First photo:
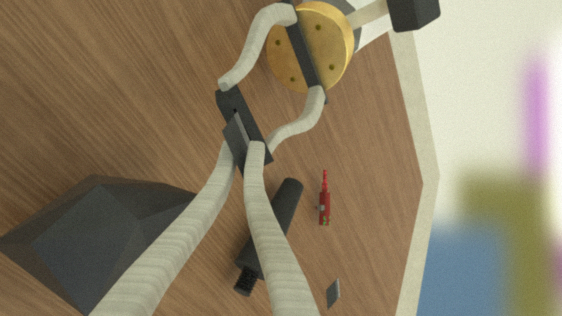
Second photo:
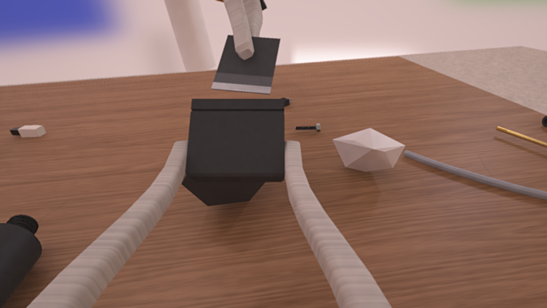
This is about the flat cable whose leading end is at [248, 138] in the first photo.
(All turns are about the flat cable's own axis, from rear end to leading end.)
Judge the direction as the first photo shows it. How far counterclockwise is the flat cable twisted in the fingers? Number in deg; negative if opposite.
23
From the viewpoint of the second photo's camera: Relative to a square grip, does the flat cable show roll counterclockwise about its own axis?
No
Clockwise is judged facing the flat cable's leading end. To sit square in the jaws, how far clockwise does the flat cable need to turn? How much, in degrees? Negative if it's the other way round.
-23
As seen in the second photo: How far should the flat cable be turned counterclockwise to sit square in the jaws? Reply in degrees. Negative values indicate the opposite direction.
23
